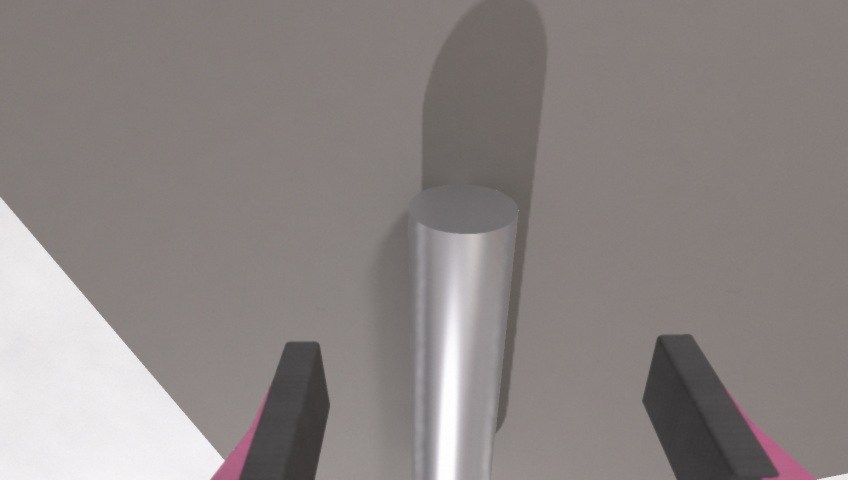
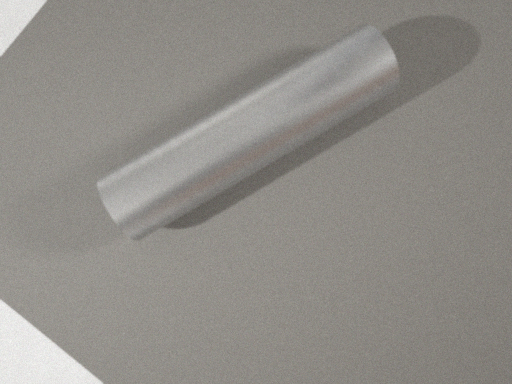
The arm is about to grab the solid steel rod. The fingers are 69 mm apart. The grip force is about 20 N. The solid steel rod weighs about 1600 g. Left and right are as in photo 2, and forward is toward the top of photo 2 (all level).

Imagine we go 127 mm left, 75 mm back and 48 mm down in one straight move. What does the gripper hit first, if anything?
Nothing
